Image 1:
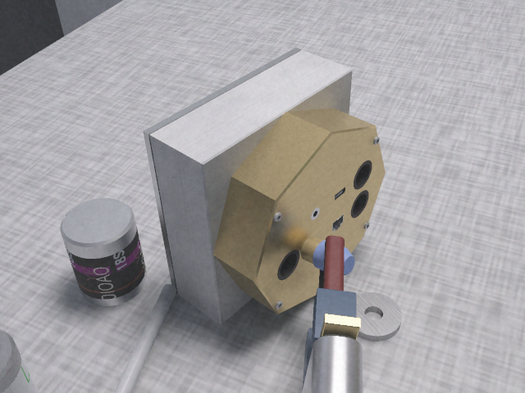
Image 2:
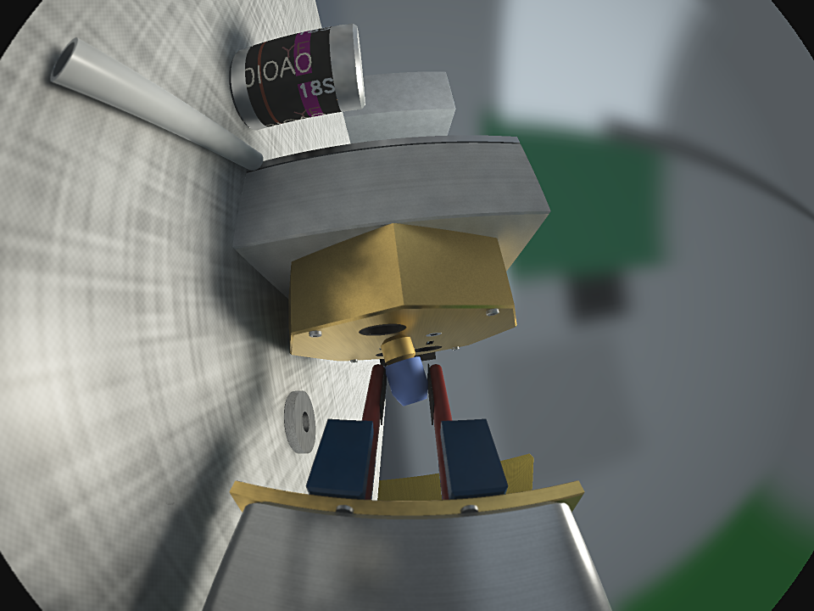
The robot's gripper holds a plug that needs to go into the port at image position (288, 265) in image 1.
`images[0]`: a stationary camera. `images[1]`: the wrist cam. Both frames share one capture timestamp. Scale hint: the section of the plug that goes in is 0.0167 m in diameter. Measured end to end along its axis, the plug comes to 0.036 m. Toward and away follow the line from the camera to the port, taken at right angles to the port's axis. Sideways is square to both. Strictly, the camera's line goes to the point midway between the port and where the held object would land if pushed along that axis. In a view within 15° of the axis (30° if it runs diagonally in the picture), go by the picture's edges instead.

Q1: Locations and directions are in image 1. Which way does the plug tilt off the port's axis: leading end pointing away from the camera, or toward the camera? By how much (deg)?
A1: Away, 8.6°
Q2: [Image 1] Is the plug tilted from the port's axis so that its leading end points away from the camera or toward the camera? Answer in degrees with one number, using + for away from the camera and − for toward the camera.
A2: 8.6
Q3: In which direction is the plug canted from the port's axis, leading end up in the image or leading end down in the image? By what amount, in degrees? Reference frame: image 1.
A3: Down, 6.0°
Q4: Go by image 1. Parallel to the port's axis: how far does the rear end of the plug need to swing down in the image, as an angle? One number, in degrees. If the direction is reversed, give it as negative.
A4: 6.0
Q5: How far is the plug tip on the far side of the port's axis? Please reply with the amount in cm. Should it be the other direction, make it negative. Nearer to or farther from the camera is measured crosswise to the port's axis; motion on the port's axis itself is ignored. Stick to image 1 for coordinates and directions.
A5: 0.64
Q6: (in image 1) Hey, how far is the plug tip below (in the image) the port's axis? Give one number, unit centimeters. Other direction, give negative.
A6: -1.63
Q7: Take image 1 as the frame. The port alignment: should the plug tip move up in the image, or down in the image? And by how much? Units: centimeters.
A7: Down, 1.63 cm
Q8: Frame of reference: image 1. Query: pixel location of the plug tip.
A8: (306, 247)
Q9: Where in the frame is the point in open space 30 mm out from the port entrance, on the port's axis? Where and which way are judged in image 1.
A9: (324, 287)
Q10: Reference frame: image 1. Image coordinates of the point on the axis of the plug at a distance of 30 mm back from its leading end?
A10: (341, 262)
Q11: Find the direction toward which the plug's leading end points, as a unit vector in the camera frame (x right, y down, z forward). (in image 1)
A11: [-0.72, -0.27, 0.64]
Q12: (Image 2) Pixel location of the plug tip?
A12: (394, 338)
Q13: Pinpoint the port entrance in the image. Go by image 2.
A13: (382, 330)
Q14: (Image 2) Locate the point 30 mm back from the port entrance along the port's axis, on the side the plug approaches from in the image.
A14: (390, 392)
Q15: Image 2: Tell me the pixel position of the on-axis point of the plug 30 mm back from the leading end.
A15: (411, 391)
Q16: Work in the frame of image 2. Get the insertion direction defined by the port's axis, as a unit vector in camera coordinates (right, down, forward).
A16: [-0.13, -0.95, 0.29]
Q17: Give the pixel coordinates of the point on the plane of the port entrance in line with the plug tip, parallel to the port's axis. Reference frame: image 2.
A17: (393, 335)
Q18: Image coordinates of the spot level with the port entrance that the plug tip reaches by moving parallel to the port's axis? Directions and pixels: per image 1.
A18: (304, 246)
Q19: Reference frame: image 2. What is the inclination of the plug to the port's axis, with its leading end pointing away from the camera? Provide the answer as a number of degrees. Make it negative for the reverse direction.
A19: 0.8
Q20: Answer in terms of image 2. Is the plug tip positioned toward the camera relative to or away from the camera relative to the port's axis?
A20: Away
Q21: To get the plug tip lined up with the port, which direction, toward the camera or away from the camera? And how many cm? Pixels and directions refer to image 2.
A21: Toward, 1.67 cm
